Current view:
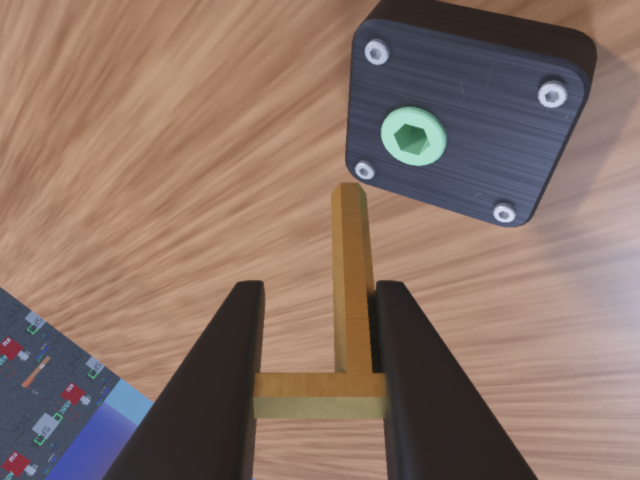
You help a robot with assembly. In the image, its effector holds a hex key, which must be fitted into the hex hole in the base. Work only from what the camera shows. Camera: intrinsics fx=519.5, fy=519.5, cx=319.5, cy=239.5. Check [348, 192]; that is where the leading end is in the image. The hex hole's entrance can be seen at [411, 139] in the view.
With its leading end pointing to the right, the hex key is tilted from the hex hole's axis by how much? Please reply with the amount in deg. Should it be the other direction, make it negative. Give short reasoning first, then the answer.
Leading end at [348, 192]
30 mm back along its center line: [355, 321]
If it were straight, that would be at [278, 308]
The difference has a component of 73.0 px to the right
At about 6.22 px/mm, that's 73.0 / 6.22 = 11.7 mm
Its tail end leans asin(11.7 / 30) = 23° that way, so its leading end points to the left
So: -23
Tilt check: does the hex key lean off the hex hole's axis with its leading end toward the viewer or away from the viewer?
Away
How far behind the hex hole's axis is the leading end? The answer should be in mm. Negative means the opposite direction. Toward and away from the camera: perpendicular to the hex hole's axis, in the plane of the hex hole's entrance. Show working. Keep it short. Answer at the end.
Leading end at [348, 192], hex hole at [411, 139]
Gap along the axis ≈ 12.5 mm
Pushed straight in, it lands at [371, 154]
Its miss has a component of 33.0 px away from the viewer
Scale that way ≈ 3.77 px/mm
Offset = 33.0 / 3.77 = 8.8 mm
So: 8.8
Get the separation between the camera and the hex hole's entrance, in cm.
10.6 cm
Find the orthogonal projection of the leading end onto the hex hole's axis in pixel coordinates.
[390, 178]
